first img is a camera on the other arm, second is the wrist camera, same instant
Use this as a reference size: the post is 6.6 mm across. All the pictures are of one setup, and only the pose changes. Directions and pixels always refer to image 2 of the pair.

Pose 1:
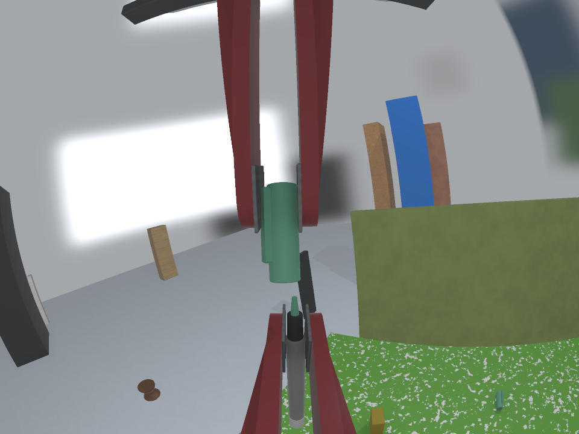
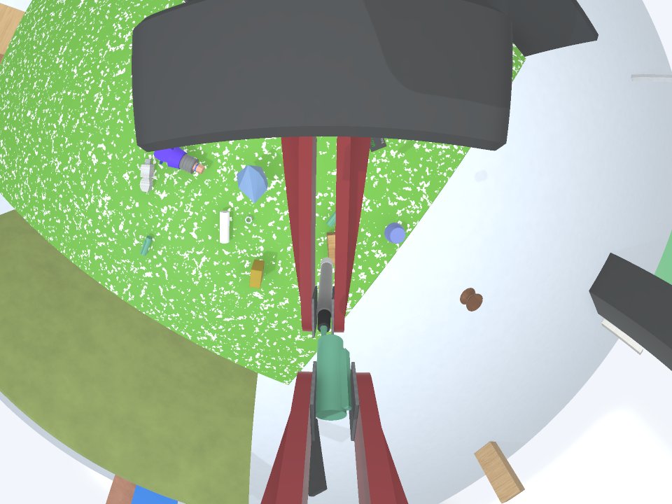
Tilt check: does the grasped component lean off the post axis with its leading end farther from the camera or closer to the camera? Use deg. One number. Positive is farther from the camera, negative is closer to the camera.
-13
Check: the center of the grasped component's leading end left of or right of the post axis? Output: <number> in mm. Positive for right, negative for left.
+3
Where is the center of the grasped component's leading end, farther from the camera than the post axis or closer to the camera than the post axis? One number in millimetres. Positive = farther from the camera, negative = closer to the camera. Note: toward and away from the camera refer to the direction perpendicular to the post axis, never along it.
-6
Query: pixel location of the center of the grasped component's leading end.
(330, 341)
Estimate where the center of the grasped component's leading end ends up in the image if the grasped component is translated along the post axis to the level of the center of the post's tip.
(330, 328)

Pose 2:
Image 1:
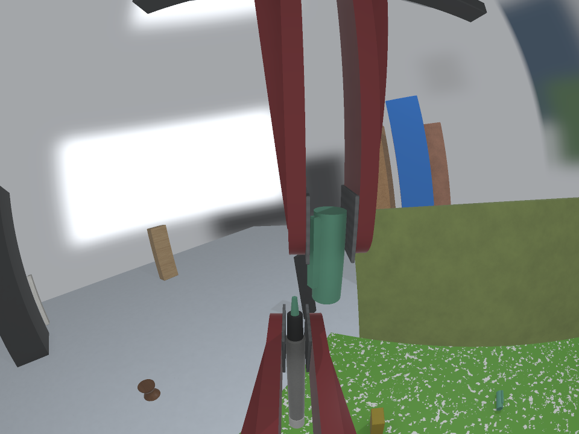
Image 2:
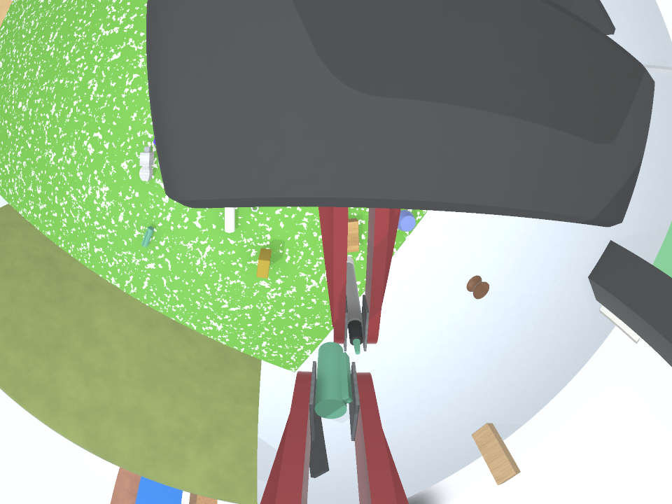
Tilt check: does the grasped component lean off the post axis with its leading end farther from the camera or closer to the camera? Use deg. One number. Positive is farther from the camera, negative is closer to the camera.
+9
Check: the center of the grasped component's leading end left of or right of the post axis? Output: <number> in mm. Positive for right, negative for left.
-11
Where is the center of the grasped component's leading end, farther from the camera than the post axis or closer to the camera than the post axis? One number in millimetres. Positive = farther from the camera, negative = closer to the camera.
-3
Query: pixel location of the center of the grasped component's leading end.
(330, 351)
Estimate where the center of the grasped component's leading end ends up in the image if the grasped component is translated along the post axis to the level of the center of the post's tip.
(330, 349)
